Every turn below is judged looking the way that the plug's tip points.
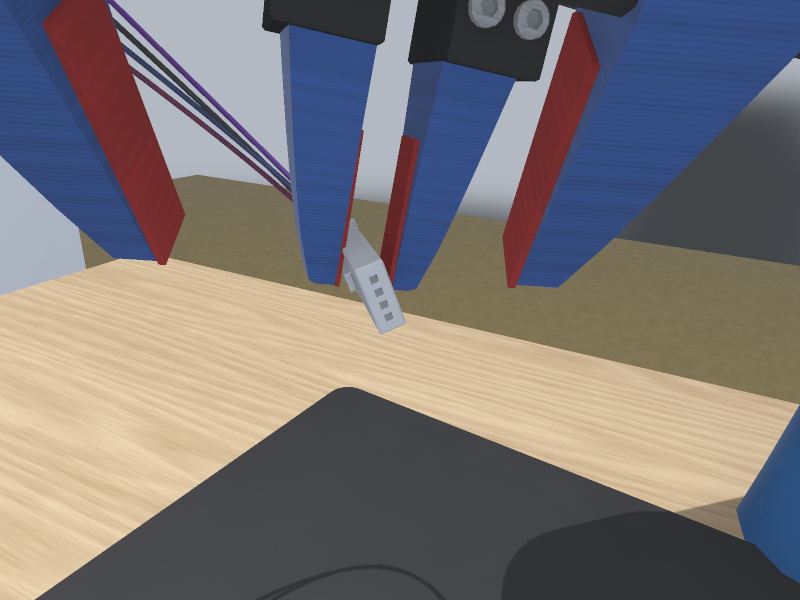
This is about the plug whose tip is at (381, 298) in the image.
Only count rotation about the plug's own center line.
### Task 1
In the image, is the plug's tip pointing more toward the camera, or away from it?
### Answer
toward

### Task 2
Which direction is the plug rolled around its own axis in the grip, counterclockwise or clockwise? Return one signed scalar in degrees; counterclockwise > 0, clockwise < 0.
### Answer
-30.1
